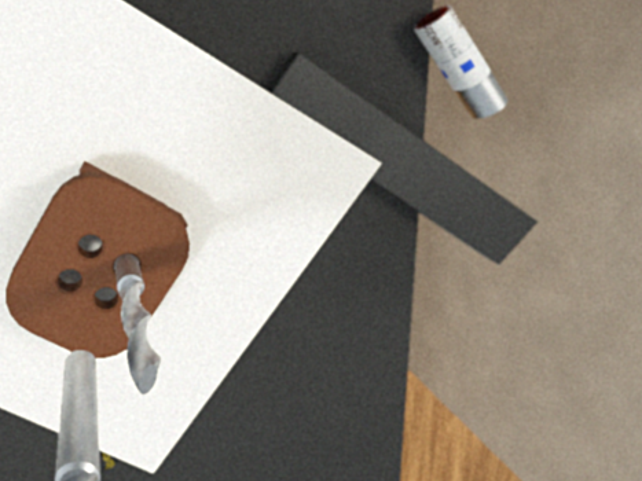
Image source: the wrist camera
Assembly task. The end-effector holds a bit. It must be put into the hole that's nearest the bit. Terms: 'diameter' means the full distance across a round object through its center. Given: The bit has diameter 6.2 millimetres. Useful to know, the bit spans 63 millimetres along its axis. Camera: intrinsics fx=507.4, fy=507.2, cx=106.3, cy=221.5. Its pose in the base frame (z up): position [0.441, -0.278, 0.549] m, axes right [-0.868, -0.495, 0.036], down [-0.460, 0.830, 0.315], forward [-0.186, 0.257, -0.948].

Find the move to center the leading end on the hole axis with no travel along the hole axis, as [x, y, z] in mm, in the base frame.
[2.7, 1.5, 0.0]
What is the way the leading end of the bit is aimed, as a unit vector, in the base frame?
[0.00, 0.00, -1.00]
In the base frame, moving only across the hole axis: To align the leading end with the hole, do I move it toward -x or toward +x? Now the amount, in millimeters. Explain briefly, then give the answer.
Move to the right ≈ -3.1 mm, along [-0.90, -0.44, 0.00]
Move further from the camera ≈ 0.2 mm, along [-0.44, 0.90, 0.00]
x: -3.1 × -0.9 + 0.2 × -0.44 = 2.7 mm
So: +x, 2.7 mm
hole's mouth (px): (70, 281)
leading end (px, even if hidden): (80, 362)
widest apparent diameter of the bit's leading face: 26 px
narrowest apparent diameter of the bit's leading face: 22 px
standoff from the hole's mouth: 36.0 mm
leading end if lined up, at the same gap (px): (63, 362)
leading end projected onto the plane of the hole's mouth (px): (82, 281)
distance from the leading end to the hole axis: 3.1 mm
